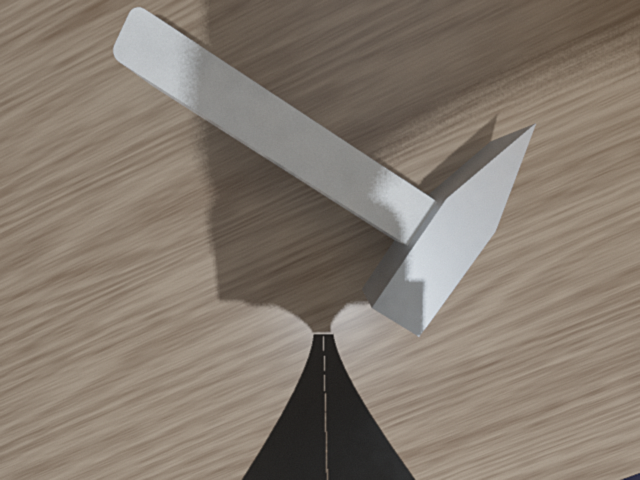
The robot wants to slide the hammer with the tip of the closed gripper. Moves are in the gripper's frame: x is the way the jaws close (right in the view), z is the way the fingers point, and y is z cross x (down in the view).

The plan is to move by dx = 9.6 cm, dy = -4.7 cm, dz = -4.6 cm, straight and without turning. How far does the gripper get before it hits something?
All the way

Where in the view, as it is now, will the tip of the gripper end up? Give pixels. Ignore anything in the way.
(612, 286)

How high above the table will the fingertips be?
6.4 cm

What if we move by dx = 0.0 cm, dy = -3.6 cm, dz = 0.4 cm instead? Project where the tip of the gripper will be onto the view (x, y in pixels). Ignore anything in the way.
(322, 279)

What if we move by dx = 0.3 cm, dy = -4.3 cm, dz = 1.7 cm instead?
(325, 261)

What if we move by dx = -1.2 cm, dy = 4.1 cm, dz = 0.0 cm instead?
(304, 413)

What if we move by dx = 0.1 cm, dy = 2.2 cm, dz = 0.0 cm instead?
(326, 382)
